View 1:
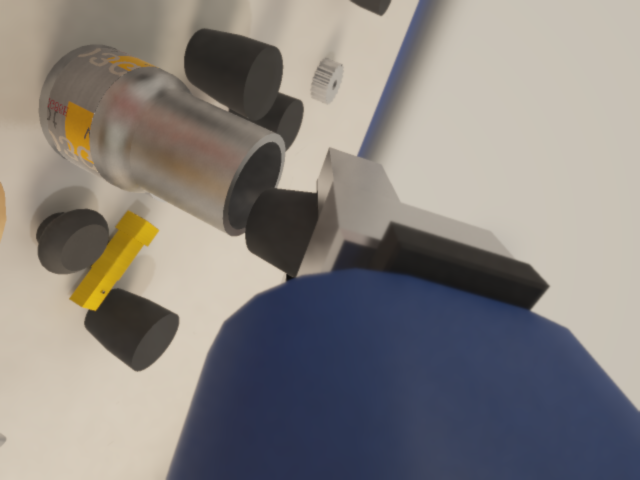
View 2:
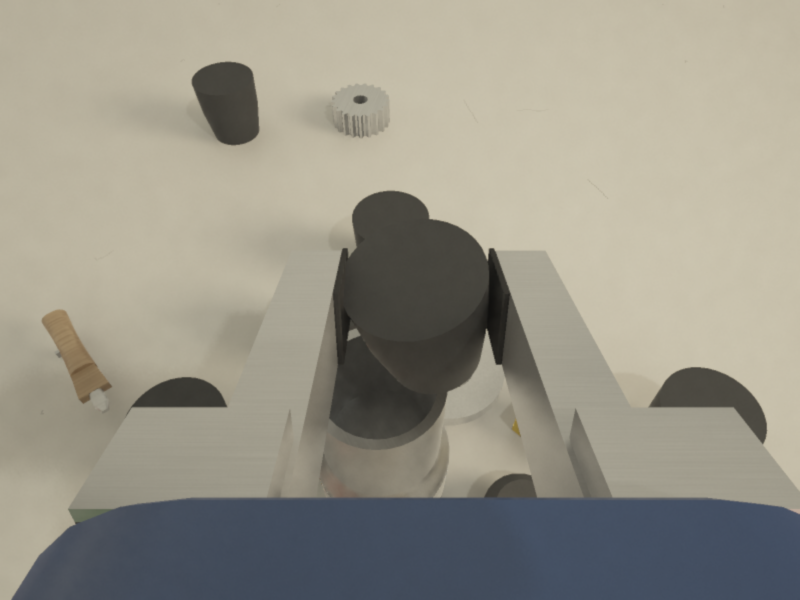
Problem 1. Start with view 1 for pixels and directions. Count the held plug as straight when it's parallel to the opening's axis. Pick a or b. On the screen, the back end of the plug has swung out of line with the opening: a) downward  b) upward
b
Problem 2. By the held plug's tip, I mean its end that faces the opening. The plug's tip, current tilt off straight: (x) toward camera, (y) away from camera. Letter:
y
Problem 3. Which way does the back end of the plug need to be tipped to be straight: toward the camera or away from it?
The back end needs to be tipped away from the camera.
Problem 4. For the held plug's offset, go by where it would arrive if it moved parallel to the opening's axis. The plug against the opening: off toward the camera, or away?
away
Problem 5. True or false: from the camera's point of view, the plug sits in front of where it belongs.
False
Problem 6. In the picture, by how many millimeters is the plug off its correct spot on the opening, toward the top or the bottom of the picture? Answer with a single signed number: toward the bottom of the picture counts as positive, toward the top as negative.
+10 mm
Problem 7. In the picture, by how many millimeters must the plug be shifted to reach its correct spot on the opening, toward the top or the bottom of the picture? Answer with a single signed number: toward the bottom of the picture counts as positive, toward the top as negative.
-10 mm
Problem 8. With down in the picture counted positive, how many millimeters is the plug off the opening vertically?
10 mm
